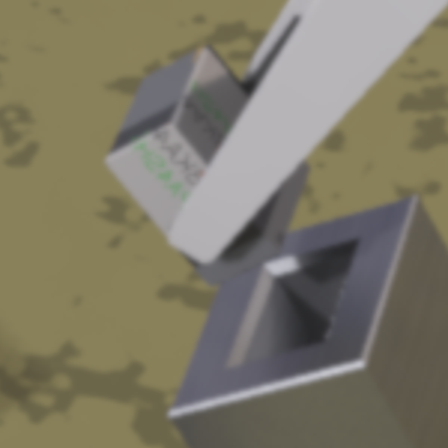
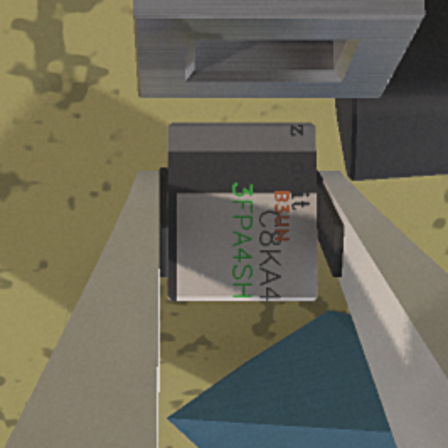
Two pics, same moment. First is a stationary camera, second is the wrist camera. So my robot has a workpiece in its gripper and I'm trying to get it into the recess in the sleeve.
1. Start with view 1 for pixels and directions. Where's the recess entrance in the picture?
[294, 301]

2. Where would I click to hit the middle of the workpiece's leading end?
[263, 229]

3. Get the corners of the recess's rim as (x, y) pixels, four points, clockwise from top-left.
[270, 267], [351, 244], [319, 337], [236, 360]

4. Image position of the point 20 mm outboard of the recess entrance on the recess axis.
[222, 180]

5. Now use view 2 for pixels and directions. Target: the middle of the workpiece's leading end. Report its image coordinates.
[238, 129]

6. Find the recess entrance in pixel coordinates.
[268, 61]

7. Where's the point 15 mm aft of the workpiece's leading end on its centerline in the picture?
[239, 242]

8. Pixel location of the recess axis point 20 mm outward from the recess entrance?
[272, 206]

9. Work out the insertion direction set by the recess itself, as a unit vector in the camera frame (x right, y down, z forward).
[0.00, -0.97, 0.26]

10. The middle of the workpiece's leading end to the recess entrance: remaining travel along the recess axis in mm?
9.2 mm

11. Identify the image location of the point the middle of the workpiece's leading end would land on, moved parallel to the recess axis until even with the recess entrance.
[237, 64]

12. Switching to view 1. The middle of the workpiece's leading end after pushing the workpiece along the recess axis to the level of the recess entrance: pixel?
[295, 284]

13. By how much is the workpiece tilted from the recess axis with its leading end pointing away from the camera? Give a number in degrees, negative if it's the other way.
-5

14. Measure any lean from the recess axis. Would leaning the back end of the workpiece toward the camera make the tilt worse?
No

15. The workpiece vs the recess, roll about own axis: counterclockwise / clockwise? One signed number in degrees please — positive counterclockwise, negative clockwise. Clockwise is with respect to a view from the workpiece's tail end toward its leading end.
0

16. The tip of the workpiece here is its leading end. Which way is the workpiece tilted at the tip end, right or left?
Right

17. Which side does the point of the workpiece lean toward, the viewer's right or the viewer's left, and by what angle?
The viewer's right, 8°

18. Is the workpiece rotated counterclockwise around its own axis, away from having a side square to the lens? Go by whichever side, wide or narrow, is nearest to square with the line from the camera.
No

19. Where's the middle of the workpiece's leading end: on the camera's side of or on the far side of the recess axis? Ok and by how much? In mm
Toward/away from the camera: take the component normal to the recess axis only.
3.9 mm to the far side

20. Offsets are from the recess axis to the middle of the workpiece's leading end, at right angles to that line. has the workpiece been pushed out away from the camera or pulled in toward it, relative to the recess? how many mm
pushed out away from the camera, 3.9 mm
